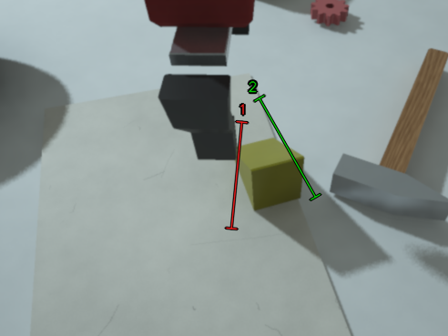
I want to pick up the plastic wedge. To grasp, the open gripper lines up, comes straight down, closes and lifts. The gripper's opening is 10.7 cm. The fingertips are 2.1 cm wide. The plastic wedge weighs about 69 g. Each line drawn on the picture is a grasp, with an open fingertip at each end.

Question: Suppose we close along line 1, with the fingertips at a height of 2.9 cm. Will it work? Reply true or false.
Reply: false
